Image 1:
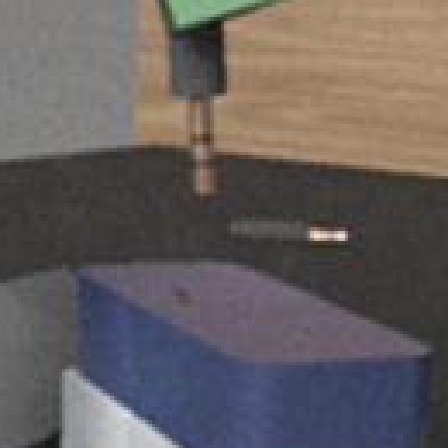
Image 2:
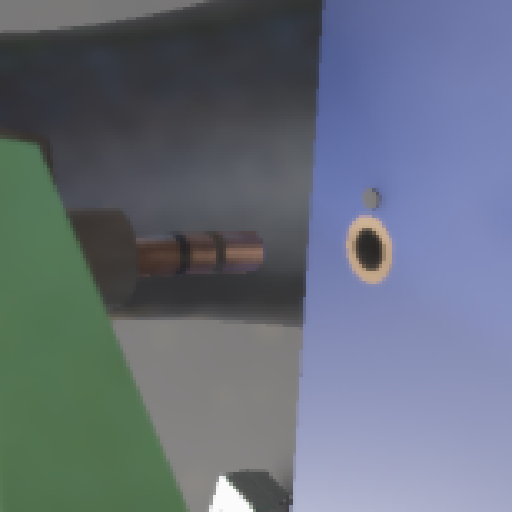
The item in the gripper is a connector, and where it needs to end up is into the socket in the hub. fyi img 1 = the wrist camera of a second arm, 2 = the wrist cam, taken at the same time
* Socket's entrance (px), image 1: (190, 301)
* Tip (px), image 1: (204, 195)
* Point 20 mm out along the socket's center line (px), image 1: (195, 163)
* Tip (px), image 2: (256, 250)
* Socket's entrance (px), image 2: (369, 249)
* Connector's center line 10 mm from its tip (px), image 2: (155, 255)
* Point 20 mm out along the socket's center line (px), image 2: (192, 272)
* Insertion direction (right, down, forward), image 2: [0.85, -0.03, 0.52]
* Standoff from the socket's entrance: 15.1 mm
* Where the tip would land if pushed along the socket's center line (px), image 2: (389, 233)
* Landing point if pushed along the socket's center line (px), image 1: (201, 298)
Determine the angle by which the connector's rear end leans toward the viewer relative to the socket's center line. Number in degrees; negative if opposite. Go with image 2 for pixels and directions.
-4
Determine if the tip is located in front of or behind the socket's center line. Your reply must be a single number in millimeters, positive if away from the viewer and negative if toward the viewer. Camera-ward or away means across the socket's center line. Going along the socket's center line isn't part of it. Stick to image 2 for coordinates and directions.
-3.0
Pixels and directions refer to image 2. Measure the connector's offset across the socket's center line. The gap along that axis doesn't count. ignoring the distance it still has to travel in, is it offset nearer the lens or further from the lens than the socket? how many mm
nearer the lens, 3.0 mm
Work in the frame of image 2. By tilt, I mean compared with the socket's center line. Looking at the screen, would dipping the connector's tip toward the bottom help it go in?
No
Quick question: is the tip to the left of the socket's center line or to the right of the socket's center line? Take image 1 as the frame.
Right
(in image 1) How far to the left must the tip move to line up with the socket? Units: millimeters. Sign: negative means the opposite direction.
1.5
